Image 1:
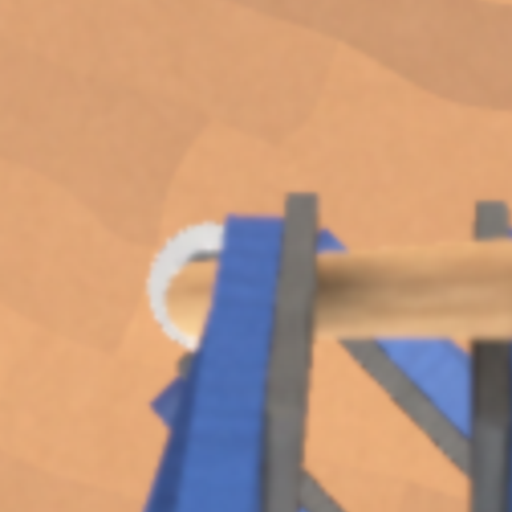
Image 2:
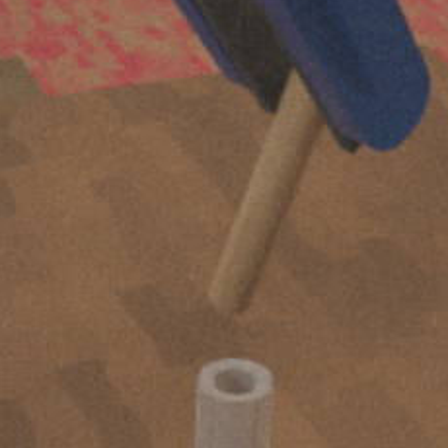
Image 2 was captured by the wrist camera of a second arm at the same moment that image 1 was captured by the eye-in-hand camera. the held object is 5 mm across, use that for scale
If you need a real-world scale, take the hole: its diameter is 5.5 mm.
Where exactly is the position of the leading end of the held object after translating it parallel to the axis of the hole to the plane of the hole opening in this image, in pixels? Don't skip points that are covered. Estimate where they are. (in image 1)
(209, 307)

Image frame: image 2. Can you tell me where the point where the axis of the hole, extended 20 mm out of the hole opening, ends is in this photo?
(241, 233)

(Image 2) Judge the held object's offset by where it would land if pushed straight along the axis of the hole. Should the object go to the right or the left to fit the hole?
It should go to the right.

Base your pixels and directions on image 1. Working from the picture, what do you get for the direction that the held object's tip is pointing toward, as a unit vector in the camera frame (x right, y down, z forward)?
[-0.35, 0.23, 0.91]

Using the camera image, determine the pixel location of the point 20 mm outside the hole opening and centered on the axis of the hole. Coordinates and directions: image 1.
(193, 270)

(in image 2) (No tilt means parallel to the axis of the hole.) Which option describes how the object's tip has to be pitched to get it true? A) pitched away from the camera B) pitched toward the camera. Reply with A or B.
B

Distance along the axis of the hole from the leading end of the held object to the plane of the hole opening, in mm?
12.0 mm

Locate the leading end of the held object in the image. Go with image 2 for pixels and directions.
(229, 297)

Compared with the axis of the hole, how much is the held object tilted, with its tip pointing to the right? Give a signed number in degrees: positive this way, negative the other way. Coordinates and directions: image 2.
-13

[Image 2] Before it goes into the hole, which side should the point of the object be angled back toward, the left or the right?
It should be angled back toward the right.

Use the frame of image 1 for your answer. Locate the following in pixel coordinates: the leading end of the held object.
(199, 299)

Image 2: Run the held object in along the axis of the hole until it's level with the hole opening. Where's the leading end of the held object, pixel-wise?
(226, 384)

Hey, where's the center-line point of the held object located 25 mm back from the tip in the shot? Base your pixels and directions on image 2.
(291, 141)

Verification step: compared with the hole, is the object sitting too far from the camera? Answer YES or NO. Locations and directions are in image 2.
NO

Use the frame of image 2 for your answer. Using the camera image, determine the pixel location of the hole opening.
(235, 379)

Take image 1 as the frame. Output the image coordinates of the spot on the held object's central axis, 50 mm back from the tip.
(478, 290)

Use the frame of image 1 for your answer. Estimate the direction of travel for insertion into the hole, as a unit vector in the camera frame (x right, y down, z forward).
[0.01, 0.28, 0.96]

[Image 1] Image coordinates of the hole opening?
(210, 287)
